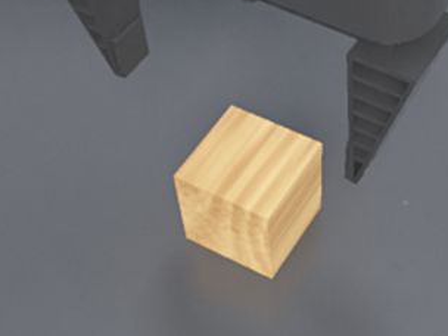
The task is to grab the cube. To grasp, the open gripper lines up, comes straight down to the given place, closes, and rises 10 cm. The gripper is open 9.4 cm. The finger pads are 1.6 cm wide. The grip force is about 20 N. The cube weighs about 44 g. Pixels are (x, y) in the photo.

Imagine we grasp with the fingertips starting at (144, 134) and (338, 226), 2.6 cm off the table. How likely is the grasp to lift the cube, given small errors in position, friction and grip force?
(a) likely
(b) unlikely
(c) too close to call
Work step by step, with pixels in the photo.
Way in: clear.
The fingers overlap it by 1.6 cm from their tips.
Width at the pads: 4.2 cm
Once gripped, the pads press on it head-on.
Weight: about 44 g
Center of mass: (251, 192), 0.0 cm horizontally from the middle of where it's gripped
The pads can hold that.
Answer: a
